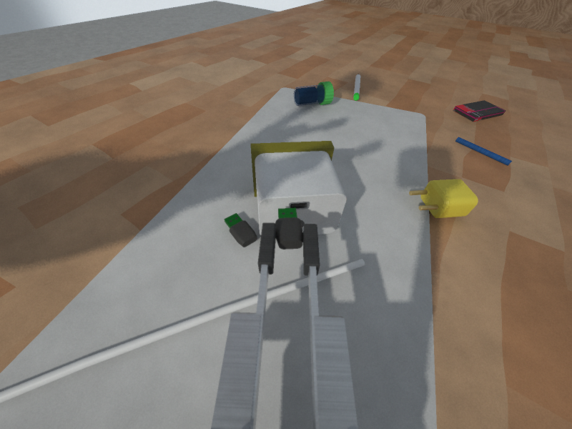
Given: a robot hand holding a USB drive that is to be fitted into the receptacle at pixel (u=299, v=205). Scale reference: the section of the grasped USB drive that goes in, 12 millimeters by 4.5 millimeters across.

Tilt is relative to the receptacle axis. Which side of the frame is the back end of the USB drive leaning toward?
Left
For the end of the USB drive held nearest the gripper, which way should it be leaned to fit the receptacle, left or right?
right
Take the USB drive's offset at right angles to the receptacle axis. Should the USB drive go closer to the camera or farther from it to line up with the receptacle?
Farther
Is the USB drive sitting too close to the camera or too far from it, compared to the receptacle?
Too close
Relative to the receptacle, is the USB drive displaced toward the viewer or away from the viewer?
Toward the viewer
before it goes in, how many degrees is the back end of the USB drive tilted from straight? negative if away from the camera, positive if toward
+10°
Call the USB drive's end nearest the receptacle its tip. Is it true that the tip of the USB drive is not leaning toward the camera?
Yes
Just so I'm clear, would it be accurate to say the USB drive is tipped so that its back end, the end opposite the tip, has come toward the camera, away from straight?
Yes
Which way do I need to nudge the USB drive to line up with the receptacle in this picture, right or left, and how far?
Right, 9 mm
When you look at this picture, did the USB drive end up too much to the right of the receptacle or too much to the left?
left
